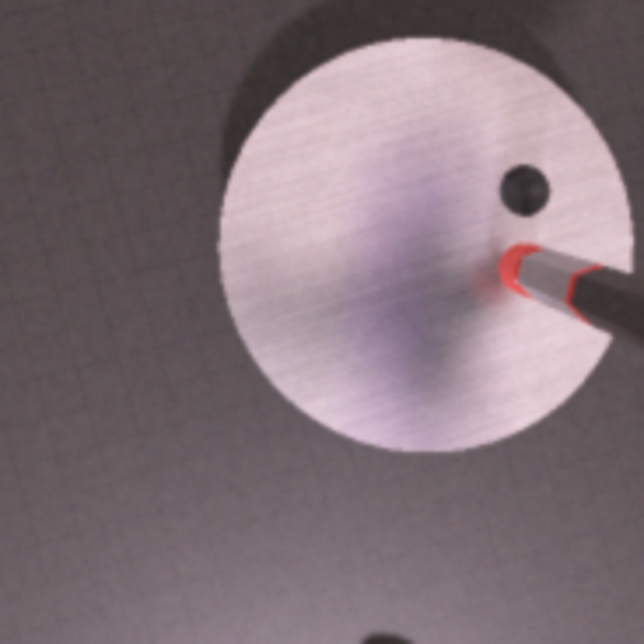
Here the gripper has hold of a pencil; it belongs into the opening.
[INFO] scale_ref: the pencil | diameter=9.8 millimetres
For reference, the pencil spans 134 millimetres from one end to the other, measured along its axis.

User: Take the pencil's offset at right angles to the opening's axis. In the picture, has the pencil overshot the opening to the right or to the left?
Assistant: It has overshot to the left.
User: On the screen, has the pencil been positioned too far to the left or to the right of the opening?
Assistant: It has been positioned too far to the left.
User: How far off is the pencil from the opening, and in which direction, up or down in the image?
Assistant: 16 mm down
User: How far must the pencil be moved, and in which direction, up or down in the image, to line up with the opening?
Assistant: 16 mm up
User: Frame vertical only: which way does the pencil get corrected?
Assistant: Toward the top
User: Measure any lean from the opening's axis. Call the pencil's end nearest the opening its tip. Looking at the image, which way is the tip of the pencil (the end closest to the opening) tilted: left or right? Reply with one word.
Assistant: left
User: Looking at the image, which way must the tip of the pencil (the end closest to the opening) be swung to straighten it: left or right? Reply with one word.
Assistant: right
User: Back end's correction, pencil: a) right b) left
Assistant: b
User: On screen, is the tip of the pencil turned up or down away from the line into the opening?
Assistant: up
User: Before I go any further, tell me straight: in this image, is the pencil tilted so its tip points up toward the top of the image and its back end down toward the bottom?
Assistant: Yes
